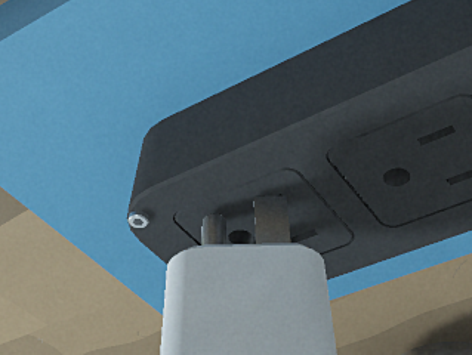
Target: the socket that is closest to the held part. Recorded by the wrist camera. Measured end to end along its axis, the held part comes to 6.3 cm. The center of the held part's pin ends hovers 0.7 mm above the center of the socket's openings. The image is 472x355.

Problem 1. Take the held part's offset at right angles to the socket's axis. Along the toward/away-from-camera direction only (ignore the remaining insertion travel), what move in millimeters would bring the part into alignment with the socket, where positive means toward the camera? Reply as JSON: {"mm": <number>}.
{"mm": -3.9}
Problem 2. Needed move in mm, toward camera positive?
-3.9 mm
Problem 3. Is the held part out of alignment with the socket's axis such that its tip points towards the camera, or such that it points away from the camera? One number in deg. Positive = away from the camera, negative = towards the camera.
0
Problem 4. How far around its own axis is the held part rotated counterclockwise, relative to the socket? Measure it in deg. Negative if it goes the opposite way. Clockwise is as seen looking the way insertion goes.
-33
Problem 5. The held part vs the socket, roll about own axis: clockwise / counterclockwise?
clockwise
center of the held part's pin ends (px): x=243, y=218
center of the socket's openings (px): x=264, y=228
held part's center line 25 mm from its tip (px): x=247, y=342
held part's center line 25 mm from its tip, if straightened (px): x=238, y=341
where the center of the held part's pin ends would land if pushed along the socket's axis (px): x=243, y=215
